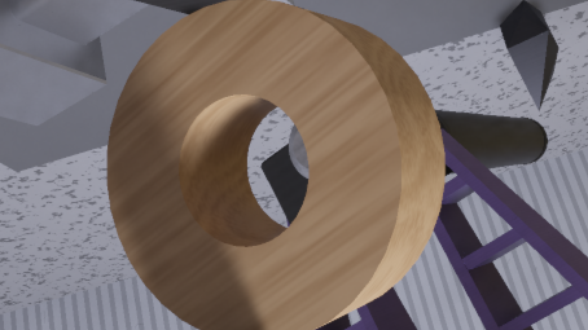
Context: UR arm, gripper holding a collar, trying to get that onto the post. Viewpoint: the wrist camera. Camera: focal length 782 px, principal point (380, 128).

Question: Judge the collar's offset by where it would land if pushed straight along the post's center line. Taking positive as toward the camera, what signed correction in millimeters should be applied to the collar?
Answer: -11 mm
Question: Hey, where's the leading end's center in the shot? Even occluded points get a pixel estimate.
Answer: (303, 165)
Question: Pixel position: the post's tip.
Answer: (314, 145)
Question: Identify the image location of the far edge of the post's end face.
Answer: (293, 146)
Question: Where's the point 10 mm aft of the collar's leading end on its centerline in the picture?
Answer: (262, 168)
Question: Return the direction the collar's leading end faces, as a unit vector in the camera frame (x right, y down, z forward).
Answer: [0.39, 0.00, 0.92]
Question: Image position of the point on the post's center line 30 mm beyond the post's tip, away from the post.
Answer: (201, 148)
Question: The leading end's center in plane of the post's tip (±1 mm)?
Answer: no
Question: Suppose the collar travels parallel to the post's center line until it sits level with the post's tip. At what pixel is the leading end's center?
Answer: (378, 160)
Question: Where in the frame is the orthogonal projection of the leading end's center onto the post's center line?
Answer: (229, 147)
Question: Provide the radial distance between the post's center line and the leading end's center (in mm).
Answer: 11 mm
